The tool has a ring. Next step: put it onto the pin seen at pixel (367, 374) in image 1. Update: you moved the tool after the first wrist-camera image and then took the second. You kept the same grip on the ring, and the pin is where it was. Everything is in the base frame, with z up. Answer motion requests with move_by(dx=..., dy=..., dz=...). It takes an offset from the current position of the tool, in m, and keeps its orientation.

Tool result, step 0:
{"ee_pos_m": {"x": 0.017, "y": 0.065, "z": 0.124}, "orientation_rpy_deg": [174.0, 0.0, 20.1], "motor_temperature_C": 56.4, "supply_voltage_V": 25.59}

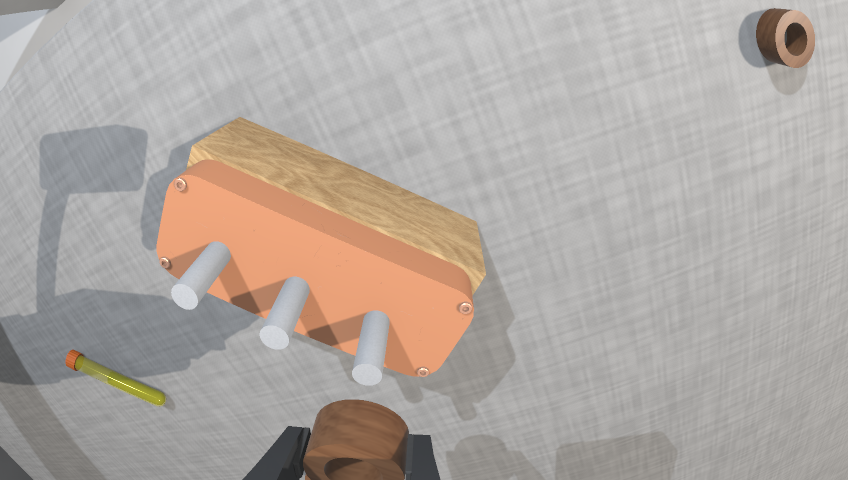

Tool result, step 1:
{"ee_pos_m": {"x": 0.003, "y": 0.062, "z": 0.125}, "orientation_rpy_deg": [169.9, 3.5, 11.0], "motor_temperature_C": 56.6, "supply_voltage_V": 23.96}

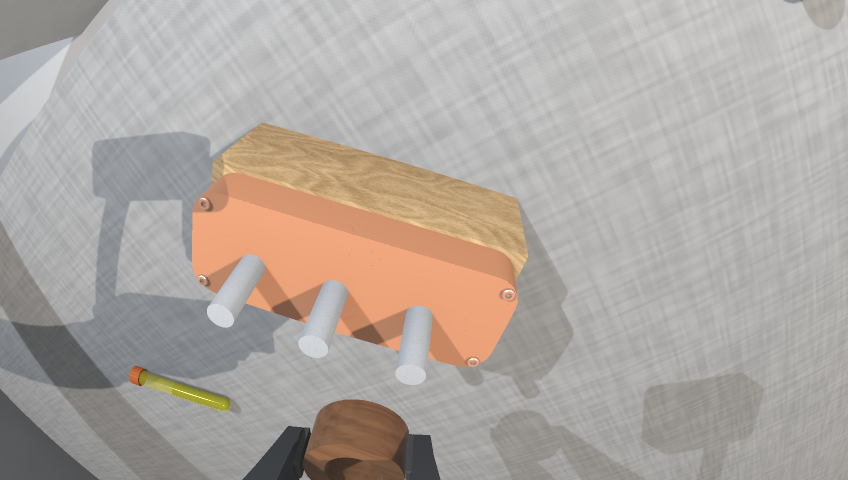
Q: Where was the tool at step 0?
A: {"x": 0.017, "y": 0.065, "z": 0.124}
